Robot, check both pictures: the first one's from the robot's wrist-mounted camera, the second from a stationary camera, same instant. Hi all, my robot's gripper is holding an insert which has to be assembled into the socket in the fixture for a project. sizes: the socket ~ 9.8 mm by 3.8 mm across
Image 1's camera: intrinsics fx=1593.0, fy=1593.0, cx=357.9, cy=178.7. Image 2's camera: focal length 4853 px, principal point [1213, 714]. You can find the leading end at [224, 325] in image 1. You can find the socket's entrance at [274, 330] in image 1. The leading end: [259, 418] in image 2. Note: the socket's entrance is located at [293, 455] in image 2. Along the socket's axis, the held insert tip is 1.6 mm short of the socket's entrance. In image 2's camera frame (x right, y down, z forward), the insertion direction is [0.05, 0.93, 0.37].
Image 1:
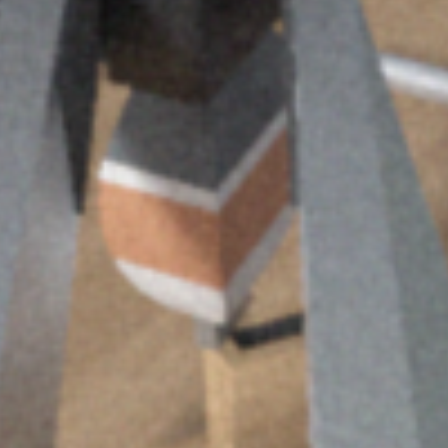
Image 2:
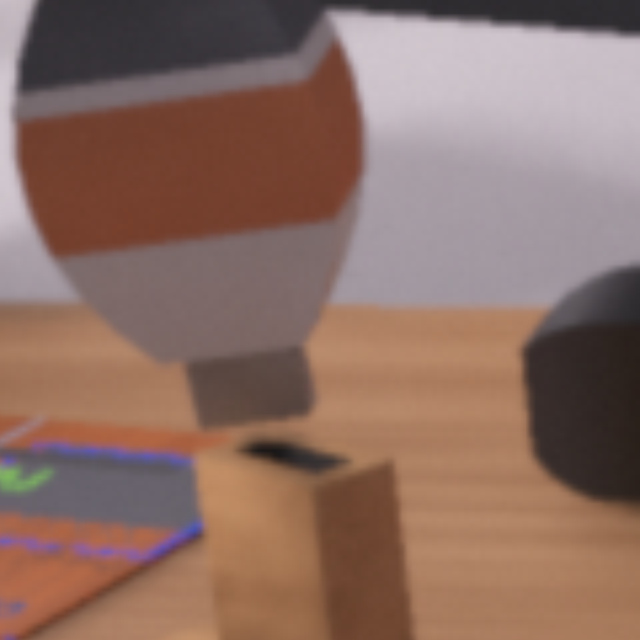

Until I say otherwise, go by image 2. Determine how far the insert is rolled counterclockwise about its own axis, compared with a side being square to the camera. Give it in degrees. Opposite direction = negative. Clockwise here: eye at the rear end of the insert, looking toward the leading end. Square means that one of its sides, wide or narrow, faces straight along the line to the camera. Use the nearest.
-15

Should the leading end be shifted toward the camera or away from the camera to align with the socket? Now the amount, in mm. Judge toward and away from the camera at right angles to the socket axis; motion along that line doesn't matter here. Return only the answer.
5 mm toward

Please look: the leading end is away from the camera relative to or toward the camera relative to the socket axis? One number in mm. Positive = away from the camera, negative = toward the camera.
5

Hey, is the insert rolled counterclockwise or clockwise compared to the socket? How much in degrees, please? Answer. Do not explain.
39° counterclockwise

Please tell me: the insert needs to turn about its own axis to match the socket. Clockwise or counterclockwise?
Clockwise

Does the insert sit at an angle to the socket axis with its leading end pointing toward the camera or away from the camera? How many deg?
0°
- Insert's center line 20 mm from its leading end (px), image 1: [214, 180]
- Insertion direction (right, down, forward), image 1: [-0.02, 0.84, 0.54]
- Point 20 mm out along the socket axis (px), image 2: [260, 188]
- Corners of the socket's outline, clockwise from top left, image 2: [229, 451], [270, 437], [357, 460], [316, 475]
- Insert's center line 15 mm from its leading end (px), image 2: [212, 224]
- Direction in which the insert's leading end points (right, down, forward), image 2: [0.15, 0.91, 0.39]
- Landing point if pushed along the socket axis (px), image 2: [261, 438]
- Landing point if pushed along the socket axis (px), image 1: [225, 336]
